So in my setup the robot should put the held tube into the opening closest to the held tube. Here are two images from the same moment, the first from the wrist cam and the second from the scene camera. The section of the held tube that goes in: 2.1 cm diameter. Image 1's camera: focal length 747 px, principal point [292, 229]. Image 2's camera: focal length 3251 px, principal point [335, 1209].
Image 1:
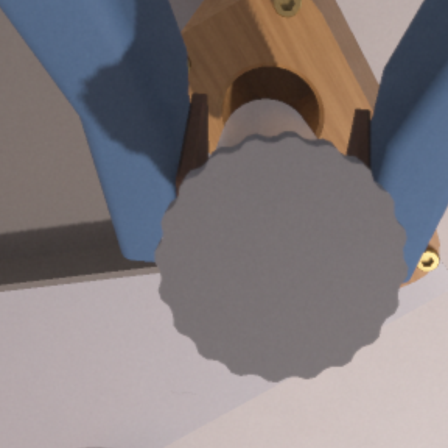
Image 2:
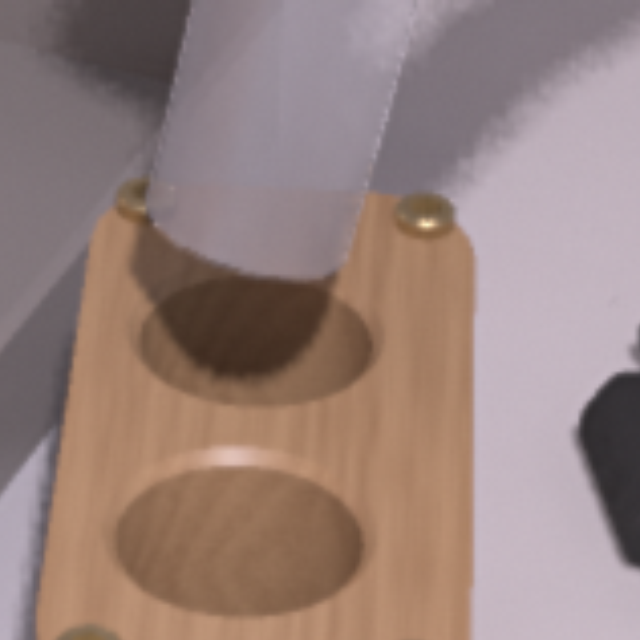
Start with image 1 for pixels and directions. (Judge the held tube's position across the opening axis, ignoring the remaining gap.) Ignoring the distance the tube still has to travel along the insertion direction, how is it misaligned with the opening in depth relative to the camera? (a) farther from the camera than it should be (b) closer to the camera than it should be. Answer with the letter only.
a

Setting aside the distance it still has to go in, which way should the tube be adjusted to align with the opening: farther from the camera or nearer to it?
Nearer

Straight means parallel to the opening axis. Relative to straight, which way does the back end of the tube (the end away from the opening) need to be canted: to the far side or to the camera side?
Far side

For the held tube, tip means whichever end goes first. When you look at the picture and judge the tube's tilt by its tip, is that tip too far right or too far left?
The tip is too far left.
